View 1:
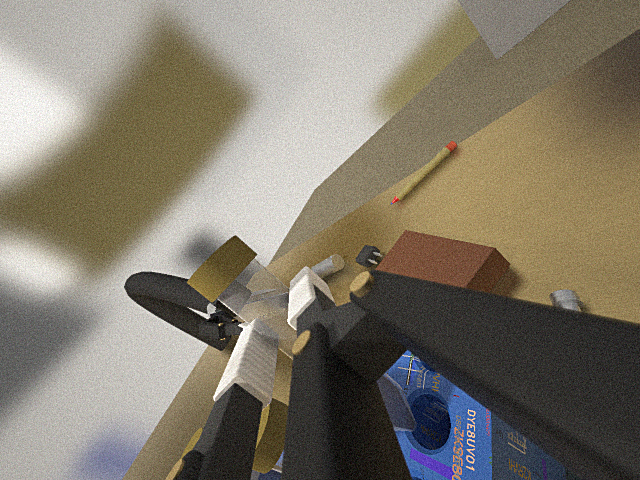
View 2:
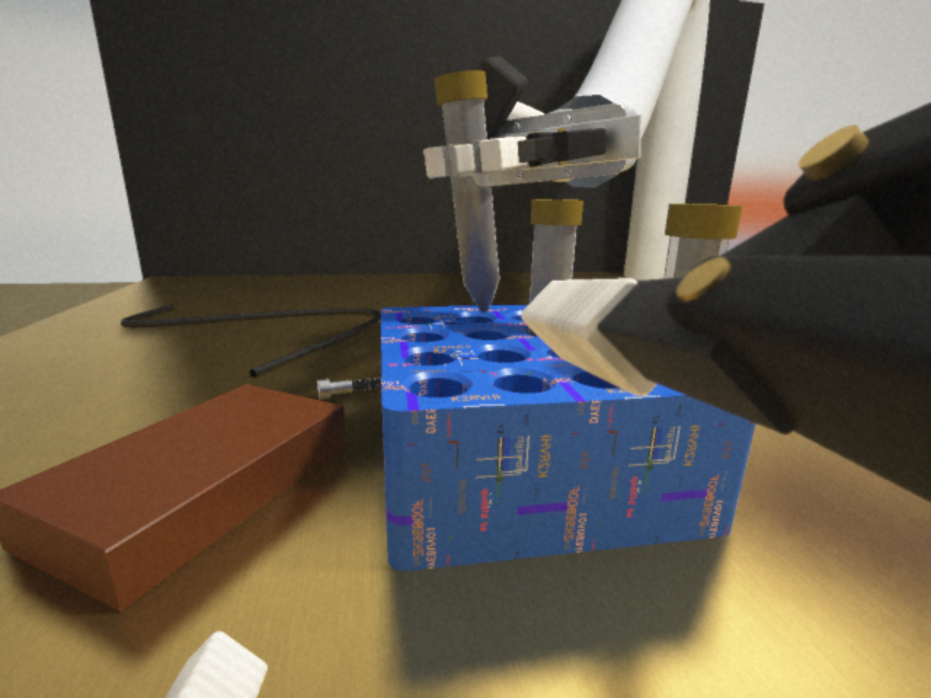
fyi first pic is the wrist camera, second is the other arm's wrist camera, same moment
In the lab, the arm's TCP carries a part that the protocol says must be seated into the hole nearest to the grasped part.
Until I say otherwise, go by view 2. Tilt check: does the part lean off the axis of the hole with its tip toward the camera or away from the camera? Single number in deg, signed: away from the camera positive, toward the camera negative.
4
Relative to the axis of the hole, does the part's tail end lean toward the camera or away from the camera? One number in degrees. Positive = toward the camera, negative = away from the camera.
4
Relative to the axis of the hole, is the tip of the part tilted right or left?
Right
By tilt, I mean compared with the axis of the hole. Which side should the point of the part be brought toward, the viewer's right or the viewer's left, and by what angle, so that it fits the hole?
The viewer's left, 8°
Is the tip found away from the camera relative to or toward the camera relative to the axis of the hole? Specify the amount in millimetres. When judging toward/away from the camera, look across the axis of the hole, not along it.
Toward, 2.5 mm
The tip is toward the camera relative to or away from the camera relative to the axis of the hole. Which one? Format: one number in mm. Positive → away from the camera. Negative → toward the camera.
-2.5
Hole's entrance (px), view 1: (425, 418)
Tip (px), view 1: (411, 425)
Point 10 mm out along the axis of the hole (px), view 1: (411, 409)
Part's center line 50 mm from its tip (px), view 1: (332, 358)
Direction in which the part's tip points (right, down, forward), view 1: [0.71, 0.68, 0.17]
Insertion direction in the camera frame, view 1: [0.76, 0.59, 0.28]
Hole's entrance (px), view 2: (474, 317)
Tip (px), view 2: (484, 311)
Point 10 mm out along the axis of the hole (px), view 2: (475, 298)
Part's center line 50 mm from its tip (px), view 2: (474, 215)
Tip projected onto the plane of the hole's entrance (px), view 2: (484, 318)
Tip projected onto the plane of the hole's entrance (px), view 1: (417, 427)
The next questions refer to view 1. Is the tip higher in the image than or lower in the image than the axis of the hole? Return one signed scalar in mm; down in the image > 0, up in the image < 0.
5.1
